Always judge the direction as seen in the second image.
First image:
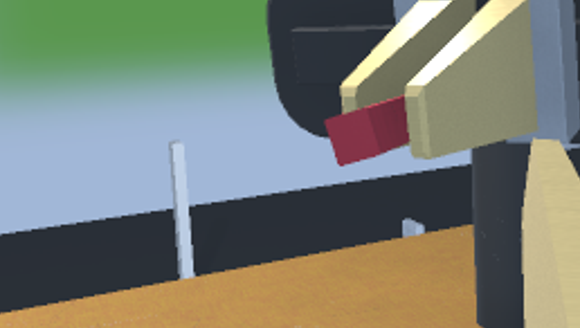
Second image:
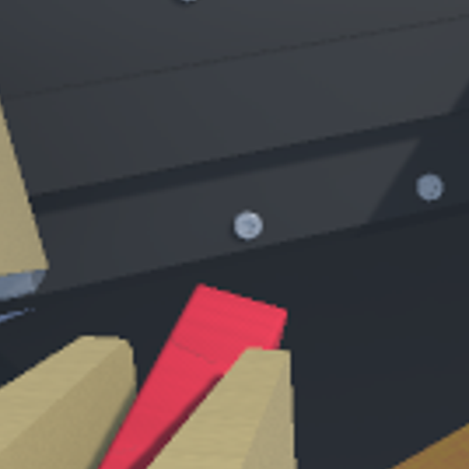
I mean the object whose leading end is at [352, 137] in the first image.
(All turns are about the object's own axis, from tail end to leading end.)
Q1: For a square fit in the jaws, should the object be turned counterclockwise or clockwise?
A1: counterclockwise
